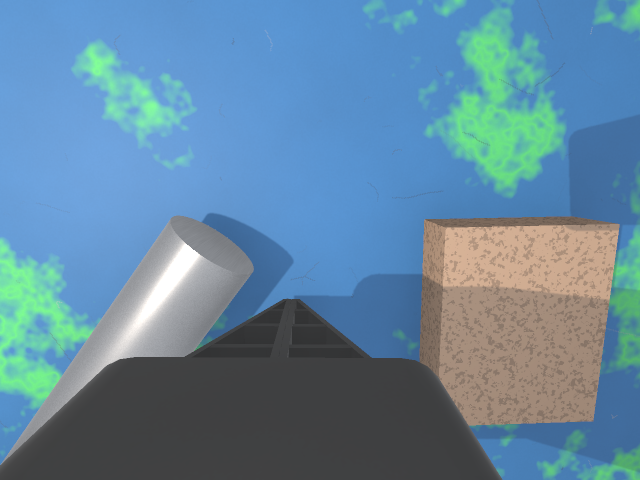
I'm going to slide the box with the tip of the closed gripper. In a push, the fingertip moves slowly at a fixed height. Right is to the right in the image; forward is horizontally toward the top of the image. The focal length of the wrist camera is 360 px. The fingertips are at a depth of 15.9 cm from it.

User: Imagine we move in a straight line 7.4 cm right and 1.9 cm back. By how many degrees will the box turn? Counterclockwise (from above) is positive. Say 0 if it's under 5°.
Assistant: 16

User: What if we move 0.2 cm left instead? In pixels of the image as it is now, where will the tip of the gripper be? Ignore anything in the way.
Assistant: (285, 317)

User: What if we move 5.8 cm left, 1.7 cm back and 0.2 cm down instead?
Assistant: (164, 351)
